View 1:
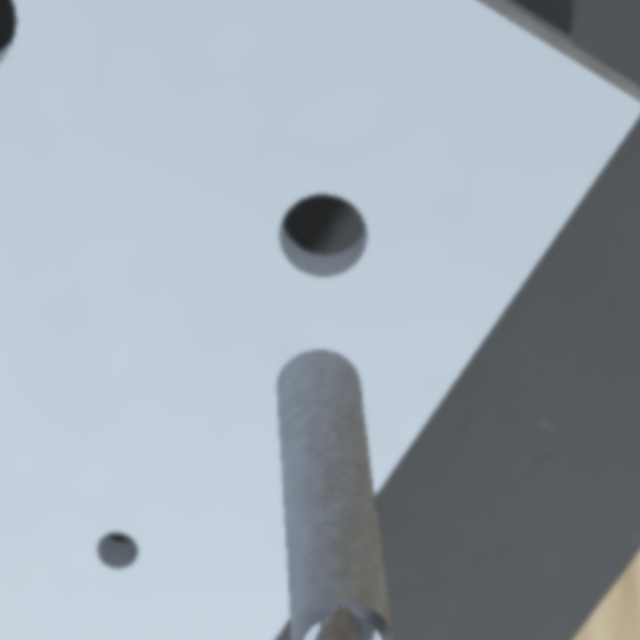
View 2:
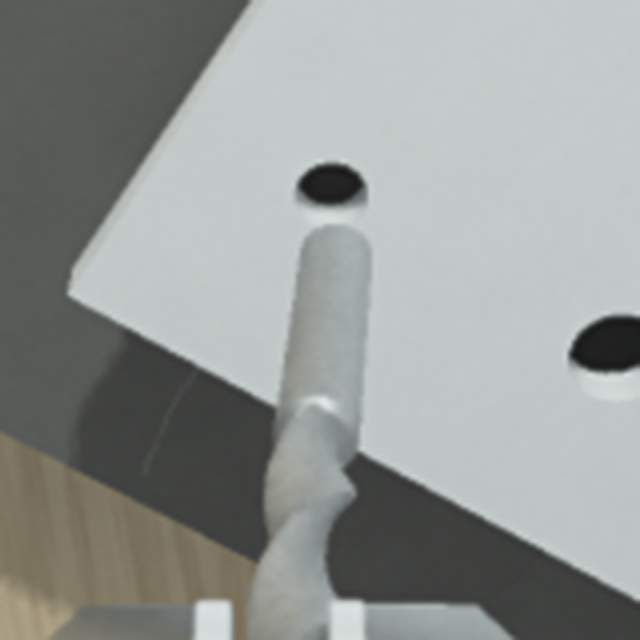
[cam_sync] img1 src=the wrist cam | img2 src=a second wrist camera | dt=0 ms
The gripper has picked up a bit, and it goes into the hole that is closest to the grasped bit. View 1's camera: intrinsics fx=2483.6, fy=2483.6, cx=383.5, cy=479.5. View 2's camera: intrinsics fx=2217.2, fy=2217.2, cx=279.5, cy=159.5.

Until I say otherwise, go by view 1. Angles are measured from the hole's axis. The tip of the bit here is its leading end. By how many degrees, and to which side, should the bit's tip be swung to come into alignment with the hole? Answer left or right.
4 degrees, right

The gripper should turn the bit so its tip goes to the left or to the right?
So the tip goes to the right.

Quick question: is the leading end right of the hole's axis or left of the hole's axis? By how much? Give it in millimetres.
Right, 0.3 mm

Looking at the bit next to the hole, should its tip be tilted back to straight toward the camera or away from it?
Its tip should be tilted back away from the camera.

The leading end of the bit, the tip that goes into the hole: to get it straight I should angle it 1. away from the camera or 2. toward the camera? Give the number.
1

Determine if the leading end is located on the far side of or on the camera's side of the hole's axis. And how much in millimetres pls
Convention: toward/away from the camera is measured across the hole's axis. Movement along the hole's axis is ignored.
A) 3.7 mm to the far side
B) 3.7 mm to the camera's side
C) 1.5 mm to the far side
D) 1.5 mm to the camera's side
A

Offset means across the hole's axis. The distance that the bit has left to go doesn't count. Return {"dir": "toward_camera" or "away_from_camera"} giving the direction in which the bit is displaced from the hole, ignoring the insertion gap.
{"dir": "away_from_camera"}
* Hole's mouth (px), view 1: (323, 235)
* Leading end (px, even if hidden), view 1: (318, 382)
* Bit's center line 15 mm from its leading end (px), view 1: (329, 504)
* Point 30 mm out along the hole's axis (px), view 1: (312, 411)
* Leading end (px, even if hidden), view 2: (336, 254)
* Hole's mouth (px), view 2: (331, 195)
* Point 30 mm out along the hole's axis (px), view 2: (340, 386)
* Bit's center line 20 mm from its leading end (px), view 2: (323, 370)
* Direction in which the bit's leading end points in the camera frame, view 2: [0.07, -0.35, 0.93]
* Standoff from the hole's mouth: 17.2 mm
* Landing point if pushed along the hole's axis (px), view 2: (331, 155)
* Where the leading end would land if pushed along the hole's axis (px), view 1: (324, 285)

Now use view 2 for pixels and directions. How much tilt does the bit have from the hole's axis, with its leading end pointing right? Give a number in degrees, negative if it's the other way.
4

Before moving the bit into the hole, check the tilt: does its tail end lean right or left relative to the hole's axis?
Left
